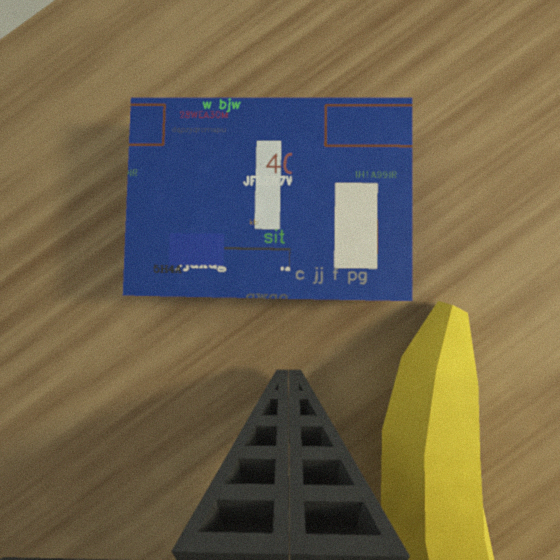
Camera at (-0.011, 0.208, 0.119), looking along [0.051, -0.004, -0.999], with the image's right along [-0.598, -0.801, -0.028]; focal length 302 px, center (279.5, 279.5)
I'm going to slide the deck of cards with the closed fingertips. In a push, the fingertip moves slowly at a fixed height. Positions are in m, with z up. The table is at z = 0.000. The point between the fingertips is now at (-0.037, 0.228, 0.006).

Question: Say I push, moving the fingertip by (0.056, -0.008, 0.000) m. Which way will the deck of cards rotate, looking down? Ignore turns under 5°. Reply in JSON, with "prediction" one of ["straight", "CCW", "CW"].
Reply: {"prediction": "CW"}

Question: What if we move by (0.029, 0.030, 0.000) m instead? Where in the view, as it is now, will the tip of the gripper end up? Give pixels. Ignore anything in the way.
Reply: (177, 367)
